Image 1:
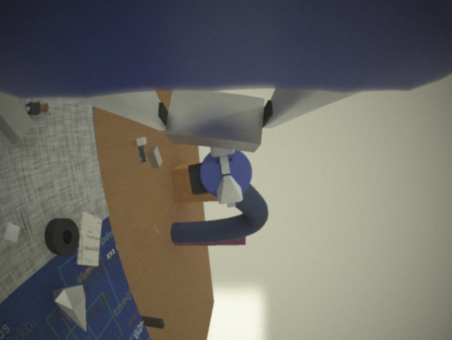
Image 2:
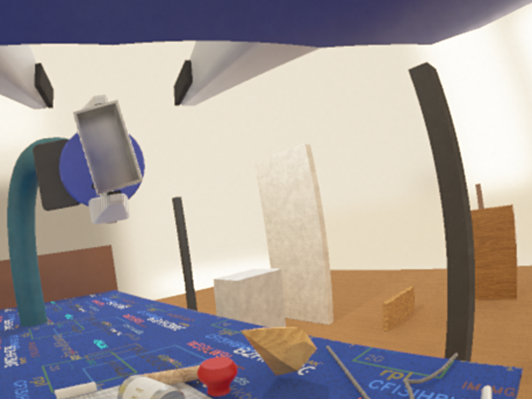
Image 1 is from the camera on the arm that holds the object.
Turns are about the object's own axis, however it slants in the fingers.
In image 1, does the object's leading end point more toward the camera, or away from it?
away
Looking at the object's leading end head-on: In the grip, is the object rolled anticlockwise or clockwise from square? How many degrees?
anticlockwise, 8°
